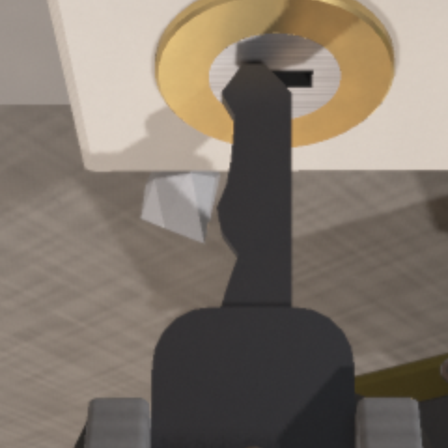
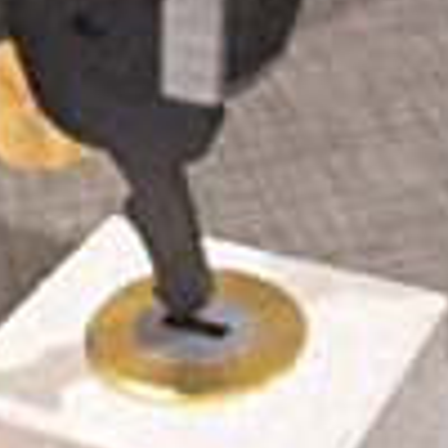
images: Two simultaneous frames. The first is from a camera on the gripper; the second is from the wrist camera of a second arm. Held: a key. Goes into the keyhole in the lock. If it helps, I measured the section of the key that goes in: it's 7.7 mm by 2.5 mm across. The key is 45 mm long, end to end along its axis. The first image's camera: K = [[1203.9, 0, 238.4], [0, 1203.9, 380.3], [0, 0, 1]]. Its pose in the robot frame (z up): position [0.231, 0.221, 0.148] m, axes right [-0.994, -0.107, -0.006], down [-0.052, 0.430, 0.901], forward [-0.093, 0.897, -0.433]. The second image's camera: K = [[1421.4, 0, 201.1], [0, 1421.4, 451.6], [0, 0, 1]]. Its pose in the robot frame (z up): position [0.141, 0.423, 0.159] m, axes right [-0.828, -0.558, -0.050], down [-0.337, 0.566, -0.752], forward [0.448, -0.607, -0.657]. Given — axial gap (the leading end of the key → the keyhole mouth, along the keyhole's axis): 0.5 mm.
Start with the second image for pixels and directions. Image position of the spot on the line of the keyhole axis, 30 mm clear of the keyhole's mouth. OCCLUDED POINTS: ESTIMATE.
(178, 77)
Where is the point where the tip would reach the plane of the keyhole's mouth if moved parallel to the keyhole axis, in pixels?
(186, 311)
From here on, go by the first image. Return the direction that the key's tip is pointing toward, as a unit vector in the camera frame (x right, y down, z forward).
[0.00, -0.99, 0.16]
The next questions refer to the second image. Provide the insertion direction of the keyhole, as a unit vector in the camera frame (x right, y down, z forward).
[0.05, 0.75, 0.66]
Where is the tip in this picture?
(185, 308)
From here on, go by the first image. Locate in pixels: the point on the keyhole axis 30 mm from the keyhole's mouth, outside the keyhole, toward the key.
(276, 334)
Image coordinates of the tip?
(253, 69)
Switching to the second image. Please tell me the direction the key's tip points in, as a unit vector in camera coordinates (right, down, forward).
[0.18, 0.55, 0.81]
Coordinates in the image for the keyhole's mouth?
(195, 325)
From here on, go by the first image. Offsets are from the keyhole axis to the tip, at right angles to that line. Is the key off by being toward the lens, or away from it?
Toward the lens, 2 mm.
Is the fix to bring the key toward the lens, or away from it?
Away from the lens, 2 mm.
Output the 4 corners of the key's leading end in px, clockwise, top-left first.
(242, 64), (265, 64), (264, 74), (242, 74)
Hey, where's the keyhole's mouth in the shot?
(274, 78)
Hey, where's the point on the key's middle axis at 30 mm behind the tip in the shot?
(253, 358)
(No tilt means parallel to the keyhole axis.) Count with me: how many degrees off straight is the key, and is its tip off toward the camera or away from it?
16 degrees, toward the camera.
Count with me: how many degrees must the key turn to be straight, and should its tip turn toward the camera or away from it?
16 degrees, away from the camera.
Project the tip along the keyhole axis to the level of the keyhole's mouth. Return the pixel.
(253, 65)
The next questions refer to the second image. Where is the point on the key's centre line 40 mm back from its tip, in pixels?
(103, 24)
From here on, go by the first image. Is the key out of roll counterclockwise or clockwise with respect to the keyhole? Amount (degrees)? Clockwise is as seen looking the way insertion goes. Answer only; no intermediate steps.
0°
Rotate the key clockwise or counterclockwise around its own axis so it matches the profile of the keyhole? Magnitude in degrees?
0°
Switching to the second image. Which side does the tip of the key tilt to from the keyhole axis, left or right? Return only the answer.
Right
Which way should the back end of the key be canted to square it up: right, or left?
It should be canted right.
